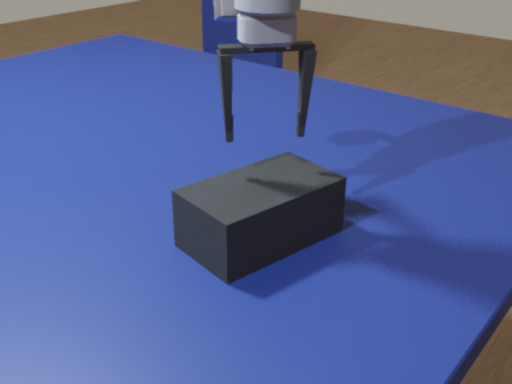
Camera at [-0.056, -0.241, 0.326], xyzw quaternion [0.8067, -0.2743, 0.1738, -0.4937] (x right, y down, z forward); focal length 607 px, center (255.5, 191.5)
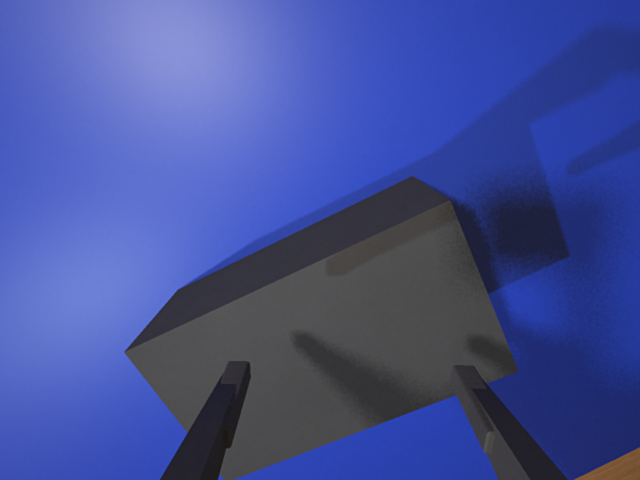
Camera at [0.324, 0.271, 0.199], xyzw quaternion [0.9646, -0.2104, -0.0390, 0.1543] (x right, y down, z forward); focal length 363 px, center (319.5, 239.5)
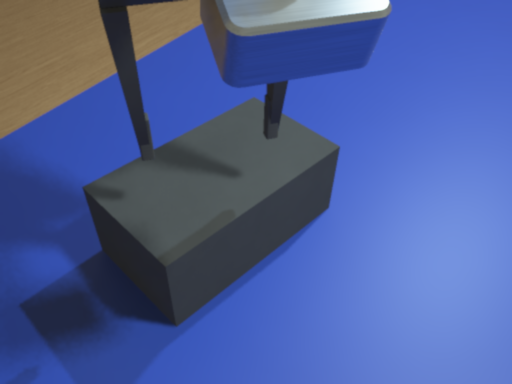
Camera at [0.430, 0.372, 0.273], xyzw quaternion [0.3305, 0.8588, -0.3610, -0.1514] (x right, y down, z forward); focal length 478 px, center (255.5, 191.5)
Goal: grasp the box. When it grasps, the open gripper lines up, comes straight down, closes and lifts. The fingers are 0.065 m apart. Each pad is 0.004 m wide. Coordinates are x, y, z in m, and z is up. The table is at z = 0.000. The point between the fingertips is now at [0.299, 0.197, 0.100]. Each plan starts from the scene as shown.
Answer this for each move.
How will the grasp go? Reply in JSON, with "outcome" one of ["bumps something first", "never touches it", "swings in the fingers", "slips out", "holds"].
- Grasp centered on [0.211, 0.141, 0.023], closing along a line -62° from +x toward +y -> {"outcome": "slips out"}
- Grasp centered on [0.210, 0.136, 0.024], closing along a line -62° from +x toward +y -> {"outcome": "slips out"}
